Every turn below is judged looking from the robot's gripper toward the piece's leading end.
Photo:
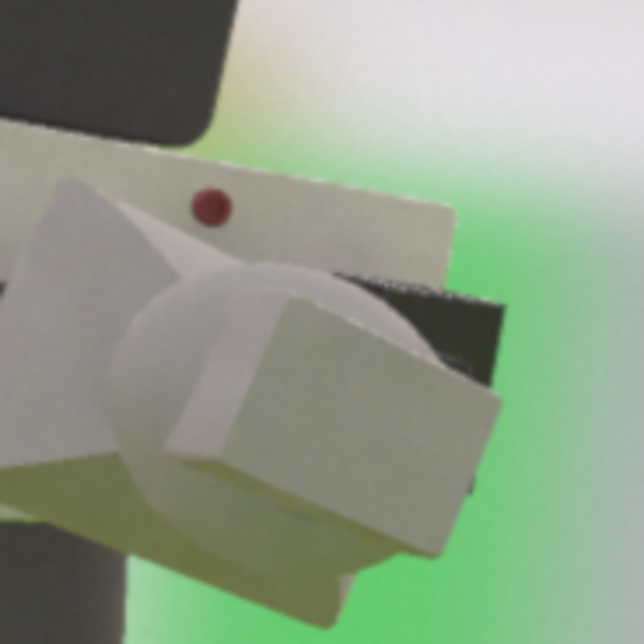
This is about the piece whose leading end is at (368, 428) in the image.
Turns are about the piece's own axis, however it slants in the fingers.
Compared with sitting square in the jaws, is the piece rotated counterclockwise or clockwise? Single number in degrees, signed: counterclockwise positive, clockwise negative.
18
